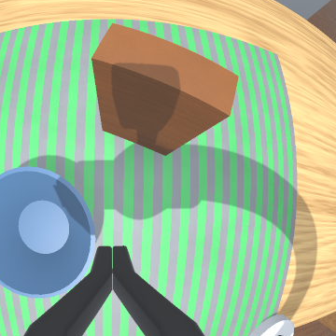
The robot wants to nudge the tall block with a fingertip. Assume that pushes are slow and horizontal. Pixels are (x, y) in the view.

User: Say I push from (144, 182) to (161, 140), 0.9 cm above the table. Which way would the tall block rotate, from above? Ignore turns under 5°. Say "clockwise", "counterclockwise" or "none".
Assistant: counterclockwise
